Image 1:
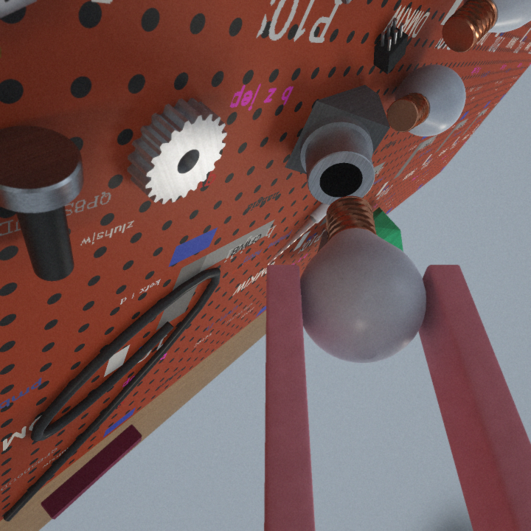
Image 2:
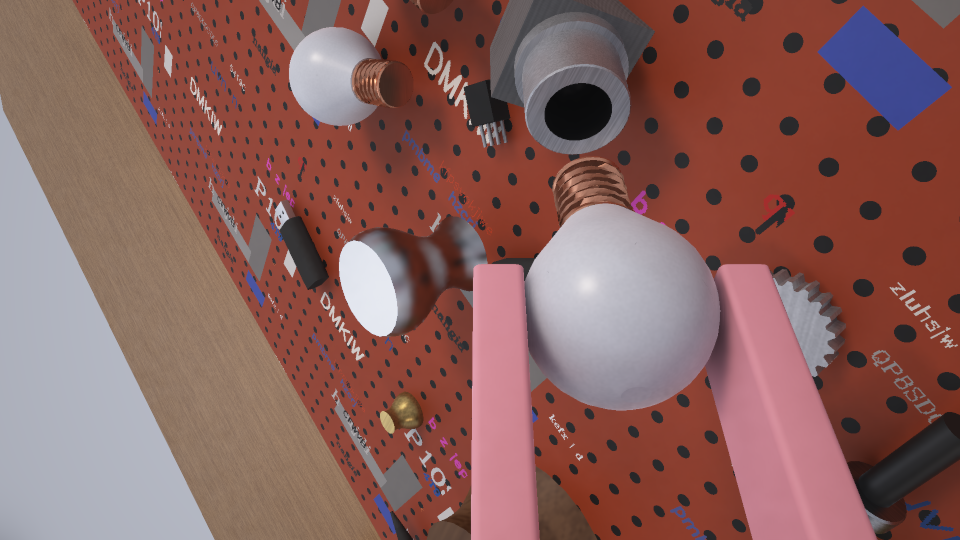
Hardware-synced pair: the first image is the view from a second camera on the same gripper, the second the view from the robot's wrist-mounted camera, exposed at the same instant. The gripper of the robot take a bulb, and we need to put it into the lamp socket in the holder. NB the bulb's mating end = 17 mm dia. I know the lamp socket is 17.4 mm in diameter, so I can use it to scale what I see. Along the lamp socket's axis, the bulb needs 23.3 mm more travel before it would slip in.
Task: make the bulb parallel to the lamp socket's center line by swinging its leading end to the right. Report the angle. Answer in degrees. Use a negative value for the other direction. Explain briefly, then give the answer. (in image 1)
Leading end at (348, 212)
50 mm back along its center line: (363, 329)
If it were straight, that would be at (369, 329)
The difference has a component of 6.4 px to the left
At about 3.56 px/mm, that's 6.4 / 3.56 = 1.8 mm
Its rear end leans asin(1.8 / 50) = 2° that way, so its leading end points to the right
Final answer: -2

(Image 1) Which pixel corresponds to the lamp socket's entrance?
(341, 180)

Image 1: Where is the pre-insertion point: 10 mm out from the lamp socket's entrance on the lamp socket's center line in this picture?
(343, 196)

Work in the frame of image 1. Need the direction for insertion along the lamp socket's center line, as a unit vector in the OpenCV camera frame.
[0.00, -0.76, 0.65]

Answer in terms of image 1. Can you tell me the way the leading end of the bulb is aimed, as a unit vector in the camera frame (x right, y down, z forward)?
[0.04, -0.76, 0.65]

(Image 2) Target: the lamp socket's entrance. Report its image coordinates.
(578, 112)

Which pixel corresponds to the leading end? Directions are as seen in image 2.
(587, 182)

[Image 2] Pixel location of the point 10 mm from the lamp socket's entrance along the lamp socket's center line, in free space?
(582, 136)

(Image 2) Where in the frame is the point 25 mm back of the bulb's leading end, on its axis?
(604, 259)

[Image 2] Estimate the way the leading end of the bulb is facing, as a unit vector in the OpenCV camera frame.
[-0.04, -0.74, 0.67]

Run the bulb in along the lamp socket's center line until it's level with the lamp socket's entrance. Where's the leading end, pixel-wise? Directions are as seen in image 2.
(577, 124)

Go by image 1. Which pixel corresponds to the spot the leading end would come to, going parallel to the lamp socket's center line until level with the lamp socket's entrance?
(341, 173)

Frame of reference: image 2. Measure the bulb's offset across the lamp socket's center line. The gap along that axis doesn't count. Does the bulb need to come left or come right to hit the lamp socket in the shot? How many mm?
Right, 0.7 mm

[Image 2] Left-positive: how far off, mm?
0.7 mm
